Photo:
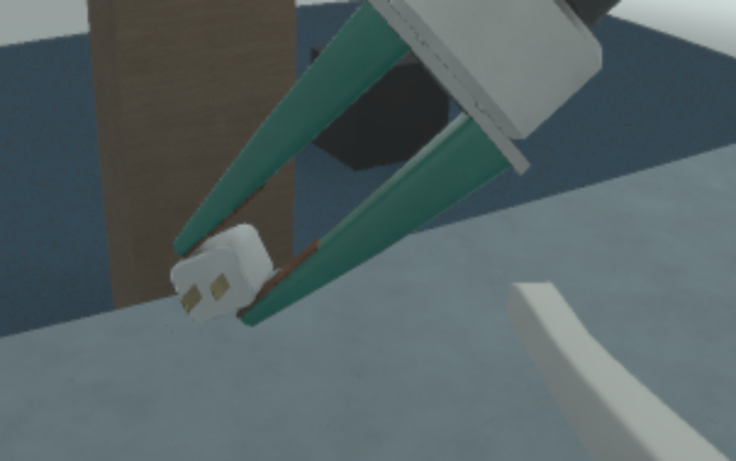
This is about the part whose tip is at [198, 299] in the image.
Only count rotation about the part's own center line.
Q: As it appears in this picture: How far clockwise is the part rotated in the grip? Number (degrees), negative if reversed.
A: 17
